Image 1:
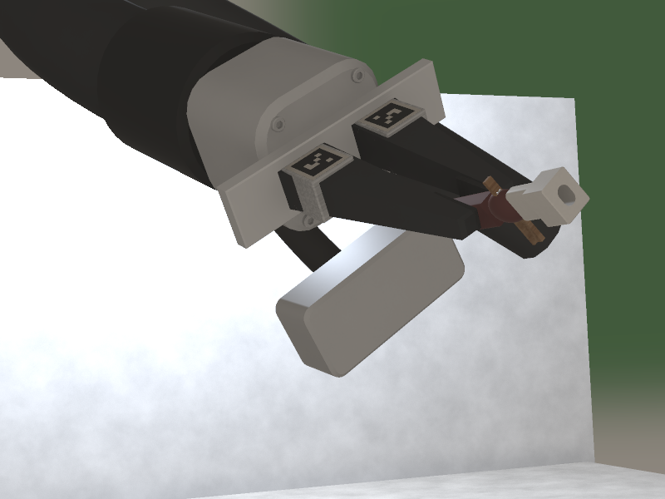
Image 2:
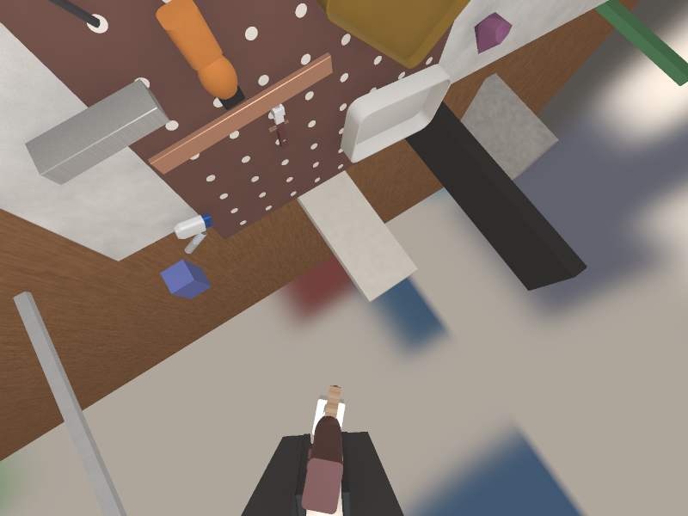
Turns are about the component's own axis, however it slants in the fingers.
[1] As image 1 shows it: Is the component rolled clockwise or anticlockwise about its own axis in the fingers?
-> Anticlockwise
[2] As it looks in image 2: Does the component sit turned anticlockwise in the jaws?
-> No
